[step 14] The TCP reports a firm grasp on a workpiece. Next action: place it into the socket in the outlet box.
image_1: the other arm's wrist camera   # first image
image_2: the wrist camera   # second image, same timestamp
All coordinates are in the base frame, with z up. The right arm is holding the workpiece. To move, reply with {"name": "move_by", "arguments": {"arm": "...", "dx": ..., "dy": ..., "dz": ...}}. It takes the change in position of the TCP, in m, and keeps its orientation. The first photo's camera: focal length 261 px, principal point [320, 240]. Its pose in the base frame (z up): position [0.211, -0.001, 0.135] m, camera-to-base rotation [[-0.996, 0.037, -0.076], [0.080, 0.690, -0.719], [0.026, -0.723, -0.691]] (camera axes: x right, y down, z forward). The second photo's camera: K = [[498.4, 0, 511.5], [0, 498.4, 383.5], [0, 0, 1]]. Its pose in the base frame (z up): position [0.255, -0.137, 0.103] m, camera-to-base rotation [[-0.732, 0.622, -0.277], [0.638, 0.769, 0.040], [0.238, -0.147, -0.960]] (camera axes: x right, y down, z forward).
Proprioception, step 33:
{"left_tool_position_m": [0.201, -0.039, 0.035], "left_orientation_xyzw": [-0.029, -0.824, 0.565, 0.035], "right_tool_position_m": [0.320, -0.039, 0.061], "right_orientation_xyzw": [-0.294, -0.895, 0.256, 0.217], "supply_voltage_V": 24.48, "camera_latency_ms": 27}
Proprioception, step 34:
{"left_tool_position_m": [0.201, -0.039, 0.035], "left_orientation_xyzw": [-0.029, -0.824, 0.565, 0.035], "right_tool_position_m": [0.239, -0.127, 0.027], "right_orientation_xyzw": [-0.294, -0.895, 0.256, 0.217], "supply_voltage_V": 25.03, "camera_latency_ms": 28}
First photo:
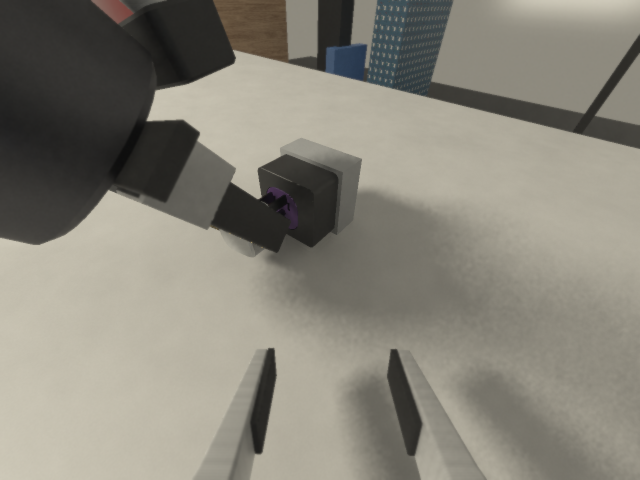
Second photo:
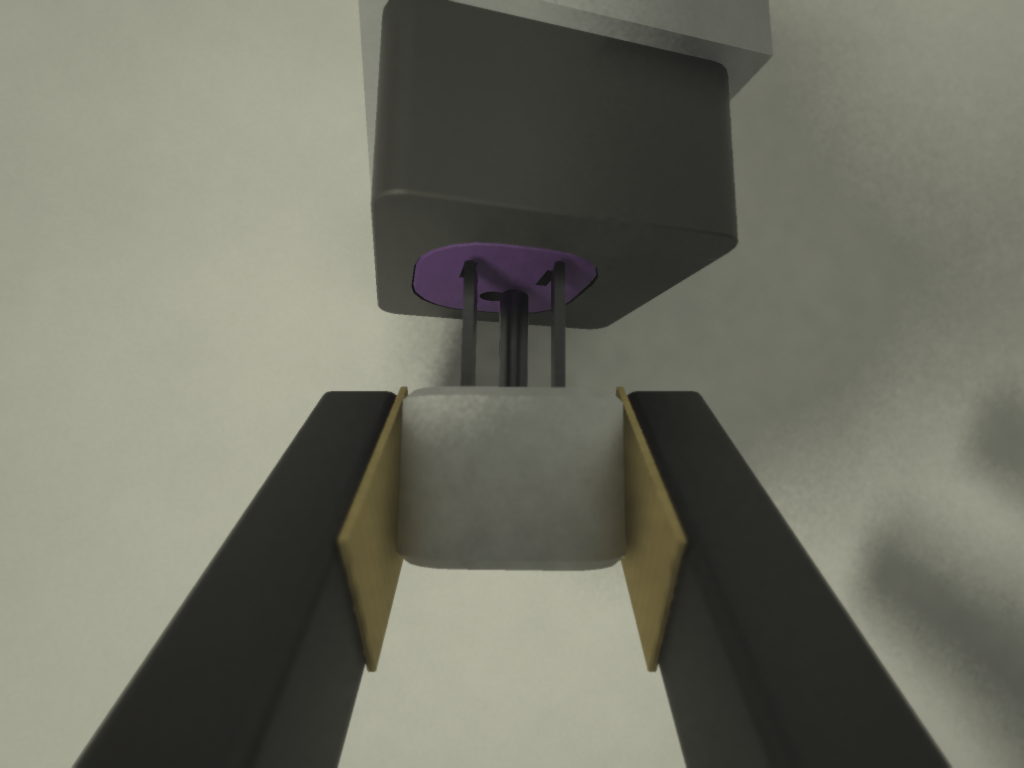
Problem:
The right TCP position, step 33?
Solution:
[0.320, -0.039, 0.061]
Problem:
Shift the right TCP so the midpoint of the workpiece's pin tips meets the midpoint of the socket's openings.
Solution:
{"name": "move_by", "arguments": {"arm": "right", "dx": 0.000, "dy": -0.001, "dz": -0.005}}
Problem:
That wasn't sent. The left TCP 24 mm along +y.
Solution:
{"name": "move_by", "arguments": {"arm": "left", "dx": 0.000, "dy": 0.024, "dz": 0.000}}
